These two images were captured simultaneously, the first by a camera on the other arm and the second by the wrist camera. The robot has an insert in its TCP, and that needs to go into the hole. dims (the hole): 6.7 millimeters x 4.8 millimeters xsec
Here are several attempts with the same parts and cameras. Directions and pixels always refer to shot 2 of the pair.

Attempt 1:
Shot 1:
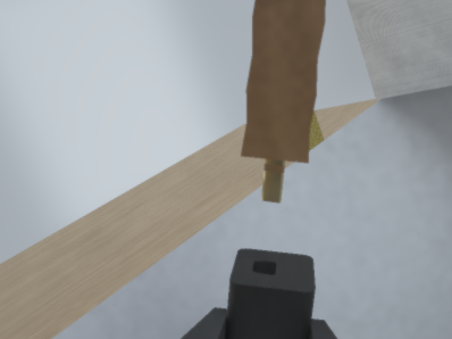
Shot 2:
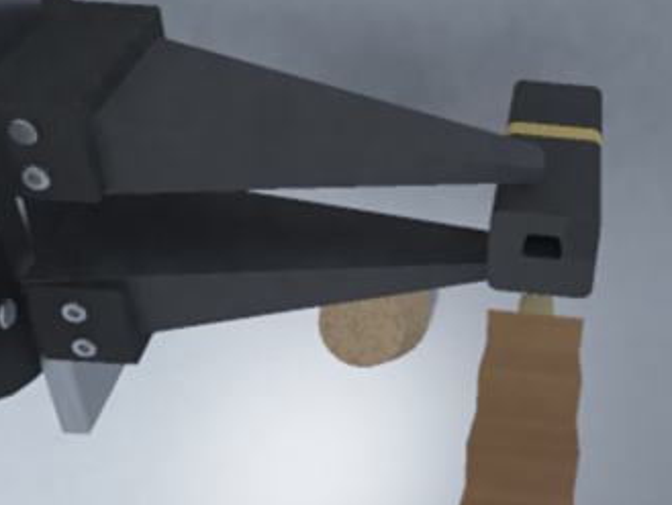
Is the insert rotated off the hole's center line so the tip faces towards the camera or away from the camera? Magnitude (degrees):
0°
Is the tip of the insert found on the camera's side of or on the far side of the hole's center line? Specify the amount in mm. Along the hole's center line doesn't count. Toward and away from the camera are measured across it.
0.0 mm
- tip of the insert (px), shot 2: (536, 304)
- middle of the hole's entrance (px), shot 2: (542, 246)
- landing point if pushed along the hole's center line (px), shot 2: (542, 246)
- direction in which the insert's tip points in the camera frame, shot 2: [0.08, -0.59, 0.80]
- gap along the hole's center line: 14.9 mm

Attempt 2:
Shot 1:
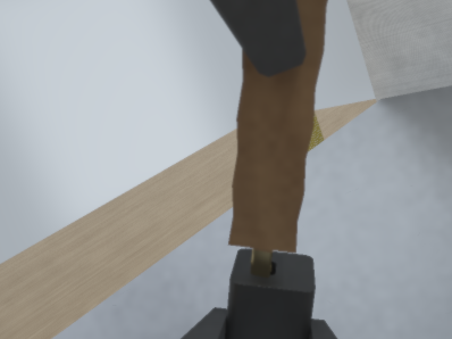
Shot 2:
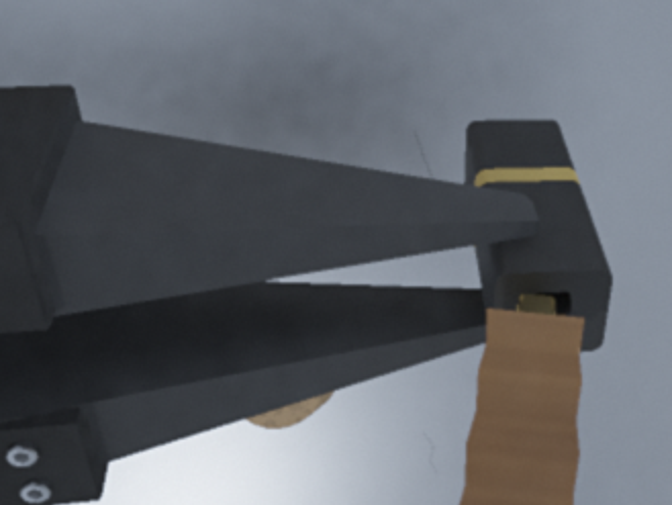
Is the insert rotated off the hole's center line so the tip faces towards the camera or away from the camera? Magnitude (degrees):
away, 3°
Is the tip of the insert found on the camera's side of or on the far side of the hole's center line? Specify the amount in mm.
camera's side, 1.3 mm
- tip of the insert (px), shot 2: (536, 304)
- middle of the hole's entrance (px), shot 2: (551, 304)
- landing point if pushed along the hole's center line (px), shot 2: (535, 301)
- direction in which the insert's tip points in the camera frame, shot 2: [0.08, -0.59, 0.80]
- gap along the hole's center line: 0.8 mm
